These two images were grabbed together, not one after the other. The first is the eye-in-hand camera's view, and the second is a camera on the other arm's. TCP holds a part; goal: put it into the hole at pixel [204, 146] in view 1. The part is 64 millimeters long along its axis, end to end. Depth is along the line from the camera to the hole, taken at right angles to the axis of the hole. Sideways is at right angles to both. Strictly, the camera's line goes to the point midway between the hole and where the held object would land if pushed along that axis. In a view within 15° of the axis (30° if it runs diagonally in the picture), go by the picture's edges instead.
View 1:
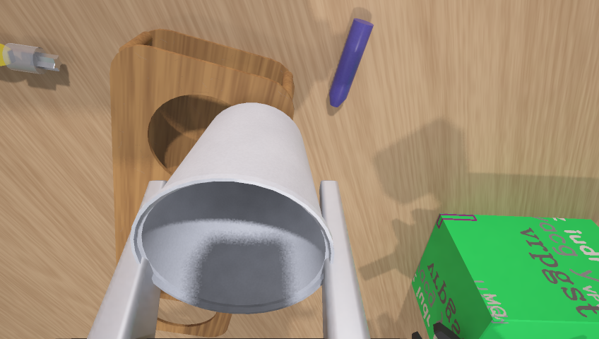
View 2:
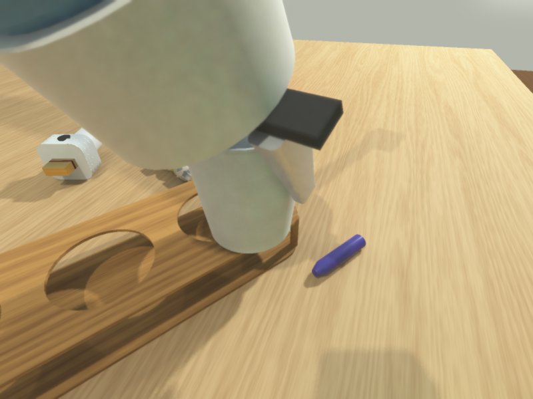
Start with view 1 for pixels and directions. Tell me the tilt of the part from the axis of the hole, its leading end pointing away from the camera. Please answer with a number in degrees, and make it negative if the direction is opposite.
0.0

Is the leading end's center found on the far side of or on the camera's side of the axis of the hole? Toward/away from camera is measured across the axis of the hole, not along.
Camera's side
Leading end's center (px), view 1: (255, 147)
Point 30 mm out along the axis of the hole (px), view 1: (187, 185)
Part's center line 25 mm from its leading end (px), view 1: (248, 180)
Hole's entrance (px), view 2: (219, 211)
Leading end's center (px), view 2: (250, 223)
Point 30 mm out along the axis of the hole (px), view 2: (213, 169)
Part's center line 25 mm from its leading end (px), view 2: (248, 187)
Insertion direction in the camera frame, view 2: [0.02, 0.79, 0.62]
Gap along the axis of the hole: 2.5 mm
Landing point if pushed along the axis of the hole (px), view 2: (250, 226)
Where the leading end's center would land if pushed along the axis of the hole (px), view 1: (255, 144)

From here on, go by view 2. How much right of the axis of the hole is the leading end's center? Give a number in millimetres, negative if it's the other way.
17.1

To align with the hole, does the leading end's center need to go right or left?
Left
